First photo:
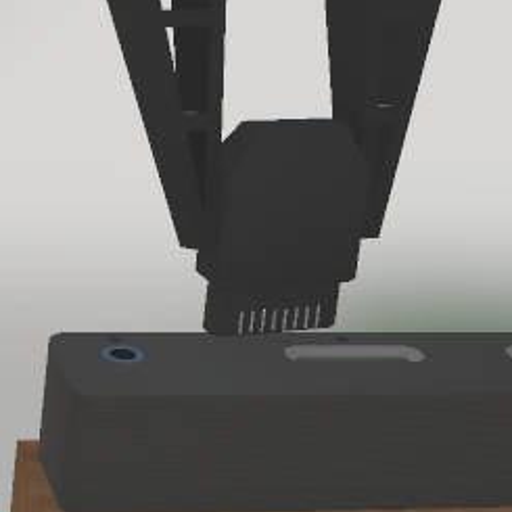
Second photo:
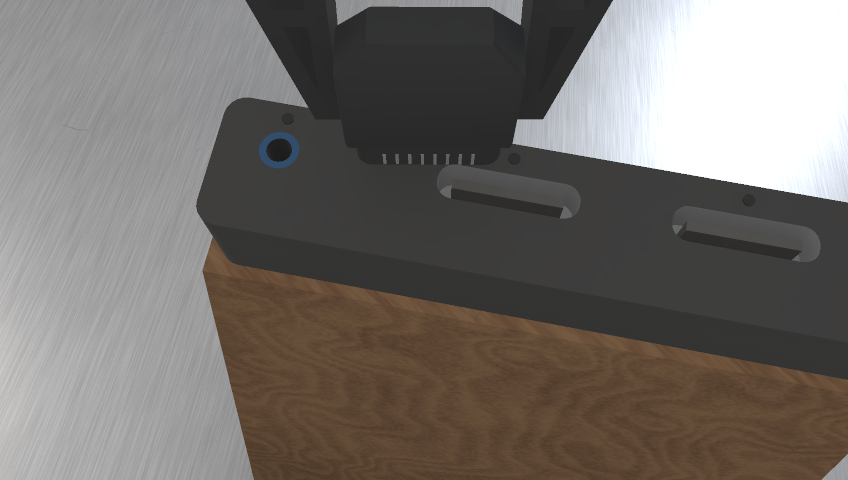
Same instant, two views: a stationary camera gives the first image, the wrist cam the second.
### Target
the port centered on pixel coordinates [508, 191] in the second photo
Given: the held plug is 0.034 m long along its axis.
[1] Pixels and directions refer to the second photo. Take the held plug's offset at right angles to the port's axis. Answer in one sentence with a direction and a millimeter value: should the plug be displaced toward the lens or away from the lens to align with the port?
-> It should be displaced 4.5 mm toward the lens.
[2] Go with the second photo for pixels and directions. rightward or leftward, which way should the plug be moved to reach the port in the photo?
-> rightward
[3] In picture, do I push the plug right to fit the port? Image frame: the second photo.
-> Yes
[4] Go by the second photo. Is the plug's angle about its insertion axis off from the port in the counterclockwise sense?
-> Yes.
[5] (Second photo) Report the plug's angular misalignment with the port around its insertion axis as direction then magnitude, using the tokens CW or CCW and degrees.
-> CCW 11
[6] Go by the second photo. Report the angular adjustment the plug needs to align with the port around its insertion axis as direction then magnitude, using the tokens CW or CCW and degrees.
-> CW 11
